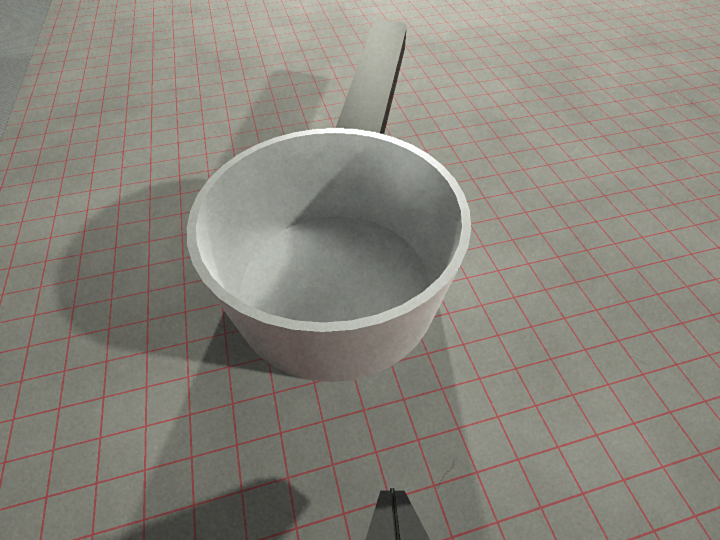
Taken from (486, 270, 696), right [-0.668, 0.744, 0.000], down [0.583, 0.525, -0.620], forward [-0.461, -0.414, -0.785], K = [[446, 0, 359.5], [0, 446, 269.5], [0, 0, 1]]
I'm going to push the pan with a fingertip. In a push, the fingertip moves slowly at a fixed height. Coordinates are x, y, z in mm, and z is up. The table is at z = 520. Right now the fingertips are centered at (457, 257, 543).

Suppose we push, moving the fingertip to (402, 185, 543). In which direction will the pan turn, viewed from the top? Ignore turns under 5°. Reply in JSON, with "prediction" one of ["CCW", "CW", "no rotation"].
{"prediction": "no rotation"}

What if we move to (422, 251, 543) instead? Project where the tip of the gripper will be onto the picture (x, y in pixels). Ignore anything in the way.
(441, 406)
